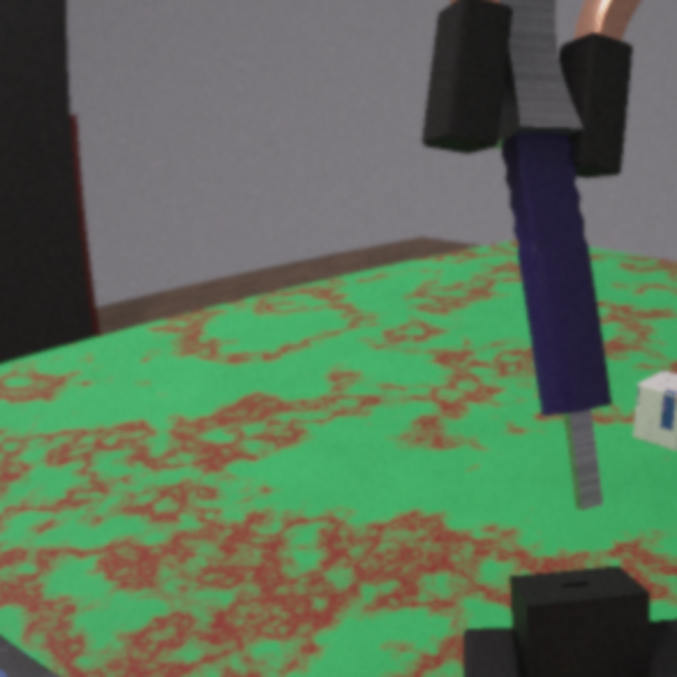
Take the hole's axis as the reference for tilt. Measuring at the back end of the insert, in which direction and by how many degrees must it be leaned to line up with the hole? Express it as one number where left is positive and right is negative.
-5°
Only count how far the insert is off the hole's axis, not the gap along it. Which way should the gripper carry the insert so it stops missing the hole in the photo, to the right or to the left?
It should carry it to the left.
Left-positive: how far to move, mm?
2.3 mm
